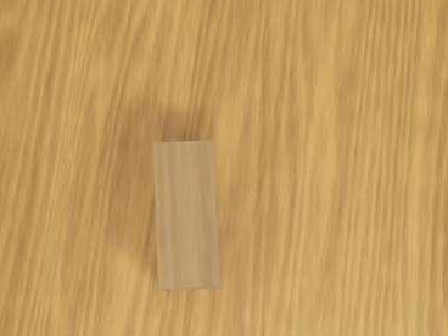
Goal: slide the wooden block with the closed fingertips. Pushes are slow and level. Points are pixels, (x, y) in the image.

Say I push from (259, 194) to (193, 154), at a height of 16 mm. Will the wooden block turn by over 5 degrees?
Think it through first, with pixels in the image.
In the image, it goes mostly left.
The center of mass is at (186, 218).
The push's line passes above the center of mass.
Pushing left, above the center of mass, turns it counterclockwise.
Answer: Yes.
